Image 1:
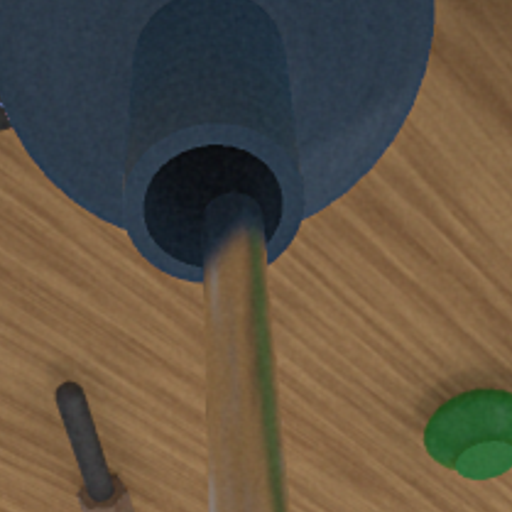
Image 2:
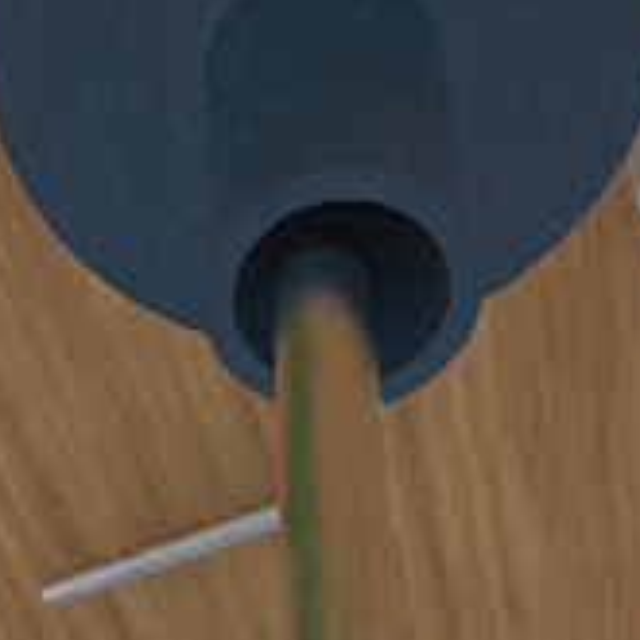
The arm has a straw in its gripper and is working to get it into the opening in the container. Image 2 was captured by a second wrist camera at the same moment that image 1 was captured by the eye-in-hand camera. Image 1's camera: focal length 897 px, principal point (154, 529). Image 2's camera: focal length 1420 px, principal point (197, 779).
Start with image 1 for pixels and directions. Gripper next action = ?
It's lined up and straight, so slide it straight in.
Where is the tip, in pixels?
(232, 220)
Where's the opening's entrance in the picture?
(212, 210)
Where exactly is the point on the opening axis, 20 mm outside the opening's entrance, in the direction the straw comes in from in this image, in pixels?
(216, 329)
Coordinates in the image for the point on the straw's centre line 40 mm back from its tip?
(248, 498)
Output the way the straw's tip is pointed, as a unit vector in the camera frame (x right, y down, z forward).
[0.02, -0.80, 0.59]
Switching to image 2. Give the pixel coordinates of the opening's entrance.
(341, 299)
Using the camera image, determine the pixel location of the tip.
(321, 290)
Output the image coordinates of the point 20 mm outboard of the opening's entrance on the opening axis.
(356, 487)
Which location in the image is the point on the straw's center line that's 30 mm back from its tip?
(339, 596)
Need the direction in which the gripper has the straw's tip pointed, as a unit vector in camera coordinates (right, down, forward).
[0.02, -0.80, 0.59]
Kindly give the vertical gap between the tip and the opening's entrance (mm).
1.2 mm
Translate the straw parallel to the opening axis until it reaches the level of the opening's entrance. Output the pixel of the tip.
(320, 280)
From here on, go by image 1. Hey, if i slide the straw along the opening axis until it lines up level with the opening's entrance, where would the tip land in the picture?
(232, 214)
